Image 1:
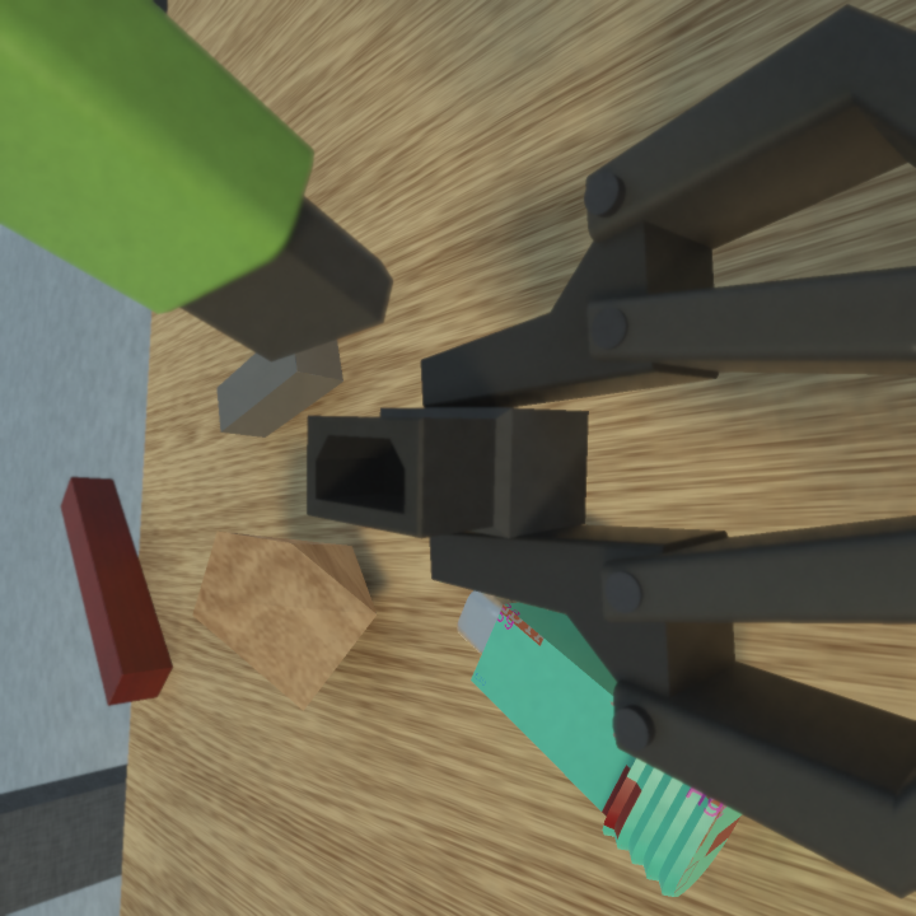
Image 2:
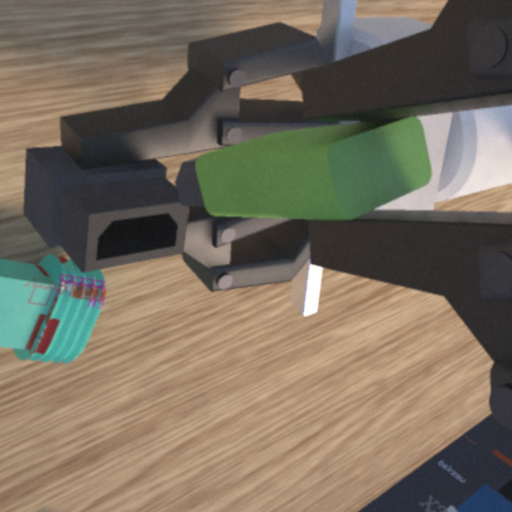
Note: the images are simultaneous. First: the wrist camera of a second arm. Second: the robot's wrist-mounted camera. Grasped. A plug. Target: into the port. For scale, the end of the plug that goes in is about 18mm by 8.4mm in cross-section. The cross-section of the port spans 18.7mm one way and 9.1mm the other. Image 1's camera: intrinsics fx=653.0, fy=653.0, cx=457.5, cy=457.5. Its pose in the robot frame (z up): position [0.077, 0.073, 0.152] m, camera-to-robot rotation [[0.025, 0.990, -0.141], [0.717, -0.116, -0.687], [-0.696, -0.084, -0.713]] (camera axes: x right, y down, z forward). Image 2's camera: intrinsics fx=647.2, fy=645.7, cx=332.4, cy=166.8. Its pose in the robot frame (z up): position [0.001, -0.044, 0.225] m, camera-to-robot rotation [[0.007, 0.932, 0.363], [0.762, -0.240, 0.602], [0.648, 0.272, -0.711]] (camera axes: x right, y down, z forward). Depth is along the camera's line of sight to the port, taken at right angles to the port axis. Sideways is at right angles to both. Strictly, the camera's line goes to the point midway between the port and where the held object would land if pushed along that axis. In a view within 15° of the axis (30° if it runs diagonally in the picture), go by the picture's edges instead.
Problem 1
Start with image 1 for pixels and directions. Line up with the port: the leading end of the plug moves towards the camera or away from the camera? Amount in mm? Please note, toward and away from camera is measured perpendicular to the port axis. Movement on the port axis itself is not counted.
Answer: 8.8 mm away
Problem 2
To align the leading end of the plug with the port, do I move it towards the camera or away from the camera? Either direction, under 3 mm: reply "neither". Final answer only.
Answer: away
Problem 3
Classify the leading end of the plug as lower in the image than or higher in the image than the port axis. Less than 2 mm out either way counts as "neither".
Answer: higher
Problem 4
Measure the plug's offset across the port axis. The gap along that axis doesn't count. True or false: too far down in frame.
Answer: False
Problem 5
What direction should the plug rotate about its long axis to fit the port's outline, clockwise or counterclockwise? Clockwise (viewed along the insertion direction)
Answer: clockwise
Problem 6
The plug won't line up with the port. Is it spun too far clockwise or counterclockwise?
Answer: It's spun 10° too far counterclockwise.
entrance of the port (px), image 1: [357, 471]
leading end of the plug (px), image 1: [333, 311]
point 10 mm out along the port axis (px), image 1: [289, 475]
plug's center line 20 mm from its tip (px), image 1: [158, 186]
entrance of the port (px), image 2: [139, 235]
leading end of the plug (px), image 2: [212, 173]
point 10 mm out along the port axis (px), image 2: [160, 256]
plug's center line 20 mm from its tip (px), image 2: [270, 170]
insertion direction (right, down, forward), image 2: [-0.64, -0.38, 0.67]
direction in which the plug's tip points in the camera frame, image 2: [-0.67, 0.03, 0.74]
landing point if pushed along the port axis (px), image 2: [187, 155]
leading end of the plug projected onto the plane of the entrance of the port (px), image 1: [407, 323]
